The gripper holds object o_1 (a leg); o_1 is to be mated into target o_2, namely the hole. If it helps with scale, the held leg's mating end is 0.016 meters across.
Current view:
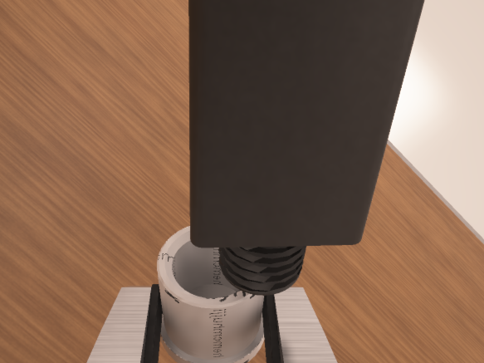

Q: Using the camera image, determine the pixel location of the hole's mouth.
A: (212, 260)
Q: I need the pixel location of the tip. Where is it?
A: (260, 263)
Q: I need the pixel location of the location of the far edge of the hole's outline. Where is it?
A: (214, 230)
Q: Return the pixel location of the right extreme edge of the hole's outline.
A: (252, 262)
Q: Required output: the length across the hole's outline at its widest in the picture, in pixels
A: 81 px
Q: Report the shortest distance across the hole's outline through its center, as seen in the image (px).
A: 63 px
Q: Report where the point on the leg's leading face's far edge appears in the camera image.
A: (260, 235)
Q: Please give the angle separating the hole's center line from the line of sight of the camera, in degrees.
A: 39°
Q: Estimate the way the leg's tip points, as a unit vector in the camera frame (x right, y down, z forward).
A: [0.00, 0.69, 0.72]
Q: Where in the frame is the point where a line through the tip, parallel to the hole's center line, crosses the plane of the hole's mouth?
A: (258, 282)
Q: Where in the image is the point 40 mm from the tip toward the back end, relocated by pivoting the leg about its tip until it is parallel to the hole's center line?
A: (281, 68)
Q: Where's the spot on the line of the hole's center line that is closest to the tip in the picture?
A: (212, 241)
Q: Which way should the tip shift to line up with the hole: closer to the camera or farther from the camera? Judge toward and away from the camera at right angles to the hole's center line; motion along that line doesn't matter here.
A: farther
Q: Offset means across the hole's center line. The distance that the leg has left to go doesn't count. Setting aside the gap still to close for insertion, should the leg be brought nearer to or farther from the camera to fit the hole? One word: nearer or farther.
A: farther
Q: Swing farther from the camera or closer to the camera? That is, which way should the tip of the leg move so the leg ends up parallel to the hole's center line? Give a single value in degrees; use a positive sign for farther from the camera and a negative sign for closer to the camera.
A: 0
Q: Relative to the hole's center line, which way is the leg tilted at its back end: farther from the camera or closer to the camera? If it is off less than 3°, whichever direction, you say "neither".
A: neither
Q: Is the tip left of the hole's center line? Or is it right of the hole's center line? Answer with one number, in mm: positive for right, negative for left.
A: 9.5
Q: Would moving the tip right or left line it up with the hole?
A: left
